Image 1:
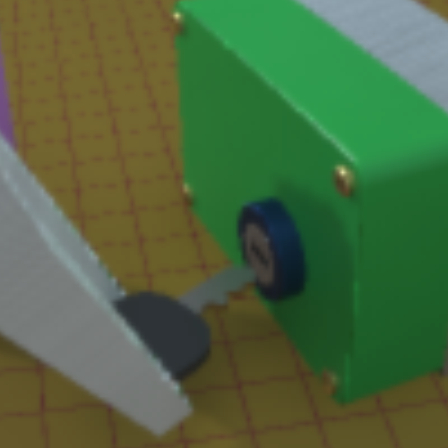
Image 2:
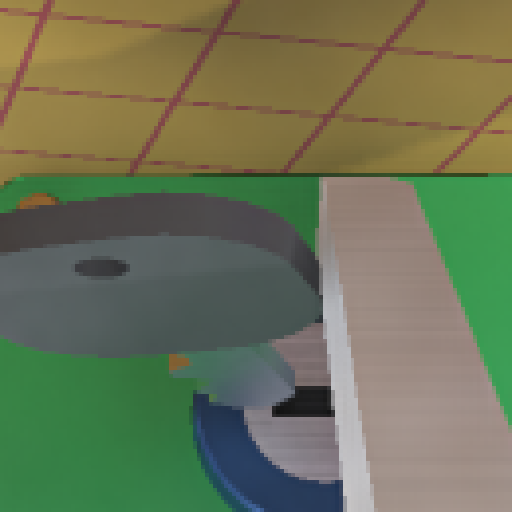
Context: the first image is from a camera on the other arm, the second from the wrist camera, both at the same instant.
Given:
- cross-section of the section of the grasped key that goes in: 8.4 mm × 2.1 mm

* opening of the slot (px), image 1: [259, 253]
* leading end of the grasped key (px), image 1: [251, 272]
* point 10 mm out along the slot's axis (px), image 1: [218, 265]
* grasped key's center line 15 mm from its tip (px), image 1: [201, 304]
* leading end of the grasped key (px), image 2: [257, 395]
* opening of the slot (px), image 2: [322, 401]
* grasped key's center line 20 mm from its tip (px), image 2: [186, 328]
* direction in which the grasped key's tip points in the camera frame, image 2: [0.33, 0.47, 0.82]
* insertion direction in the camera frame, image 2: [0.00, 0.48, 0.88]
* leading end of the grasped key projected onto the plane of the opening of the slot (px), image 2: [254, 409]
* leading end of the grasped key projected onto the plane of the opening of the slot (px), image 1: [271, 266]
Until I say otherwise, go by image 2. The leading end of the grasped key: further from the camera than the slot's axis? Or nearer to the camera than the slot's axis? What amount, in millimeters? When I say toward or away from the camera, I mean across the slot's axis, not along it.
nearer, 2.6 mm
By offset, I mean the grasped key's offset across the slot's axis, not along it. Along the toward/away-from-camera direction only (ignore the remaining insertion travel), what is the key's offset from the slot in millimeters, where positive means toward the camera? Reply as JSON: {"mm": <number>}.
{"mm": 2.6}
